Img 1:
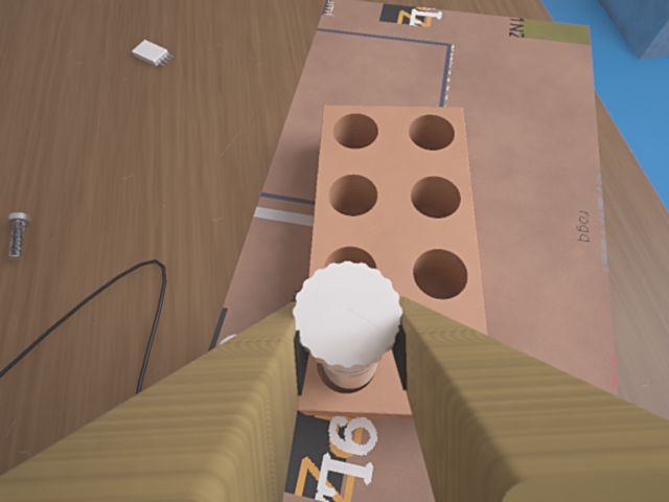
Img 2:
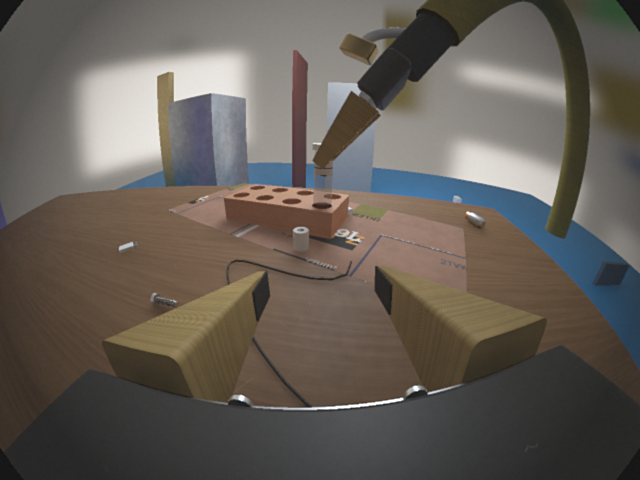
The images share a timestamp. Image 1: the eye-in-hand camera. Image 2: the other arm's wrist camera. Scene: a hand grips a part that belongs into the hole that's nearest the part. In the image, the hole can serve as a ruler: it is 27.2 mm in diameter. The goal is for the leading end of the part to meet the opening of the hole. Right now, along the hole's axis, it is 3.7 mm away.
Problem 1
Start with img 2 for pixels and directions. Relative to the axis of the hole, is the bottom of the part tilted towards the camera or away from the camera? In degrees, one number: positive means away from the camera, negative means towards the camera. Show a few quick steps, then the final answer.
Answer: If it were straight, the part would be seen about 71° from end-on
It's seen about 71° from end-on
Its tail end leans 71 - 71 = 0°
=> 0

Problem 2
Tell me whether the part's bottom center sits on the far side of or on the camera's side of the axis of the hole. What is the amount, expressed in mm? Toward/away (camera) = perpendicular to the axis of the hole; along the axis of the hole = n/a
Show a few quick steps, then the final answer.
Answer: Bottom at (322, 202), hole at (321, 205)
Gap along the axis ≈ 3.7 mm
Pushed straight in, it lands at (322, 205)
Its miss has a component of 0.4 px away from the camera
Scale that way ≈ 0.25 px/mm
Offset = 0.4 / 0.25 = 1.6 mm
=> Far side, 1.6 mm
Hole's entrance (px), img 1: (346, 362)
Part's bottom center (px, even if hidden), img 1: (350, 360)
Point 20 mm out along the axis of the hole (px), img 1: (345, 353)
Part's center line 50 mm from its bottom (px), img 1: (348, 334)
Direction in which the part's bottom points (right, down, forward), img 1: [0.02, 0.42, 0.91]
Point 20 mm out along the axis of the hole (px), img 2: (322, 191)
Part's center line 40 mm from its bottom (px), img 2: (323, 173)
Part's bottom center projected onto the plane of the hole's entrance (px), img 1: (350, 362)
